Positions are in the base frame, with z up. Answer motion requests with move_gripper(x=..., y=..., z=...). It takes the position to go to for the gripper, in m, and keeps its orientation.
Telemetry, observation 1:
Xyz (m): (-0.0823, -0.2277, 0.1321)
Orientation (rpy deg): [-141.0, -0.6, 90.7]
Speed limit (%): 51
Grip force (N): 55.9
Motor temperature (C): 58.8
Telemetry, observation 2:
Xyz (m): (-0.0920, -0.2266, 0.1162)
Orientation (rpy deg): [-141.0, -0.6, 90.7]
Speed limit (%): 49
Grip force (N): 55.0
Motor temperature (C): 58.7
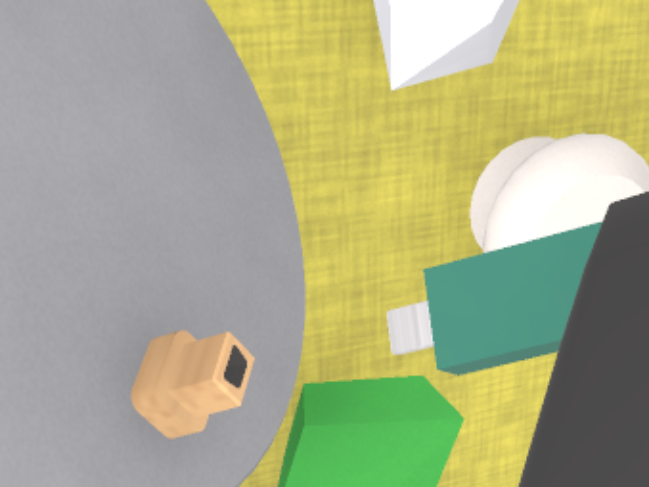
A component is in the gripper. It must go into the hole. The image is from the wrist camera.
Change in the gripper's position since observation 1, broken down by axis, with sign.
(-0.0097, 0.0011, -0.0159)
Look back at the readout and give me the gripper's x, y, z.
(-0.0920, -0.2266, 0.1162)
